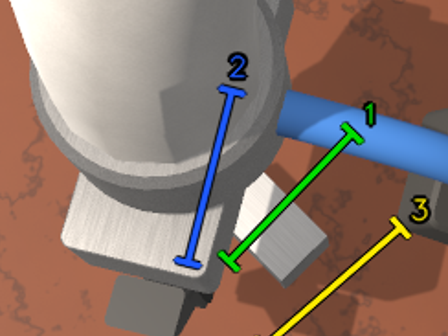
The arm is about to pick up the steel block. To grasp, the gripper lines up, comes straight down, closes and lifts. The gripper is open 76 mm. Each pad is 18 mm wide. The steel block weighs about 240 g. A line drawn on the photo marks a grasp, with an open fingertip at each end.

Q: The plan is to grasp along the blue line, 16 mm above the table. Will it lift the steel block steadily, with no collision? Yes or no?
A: No
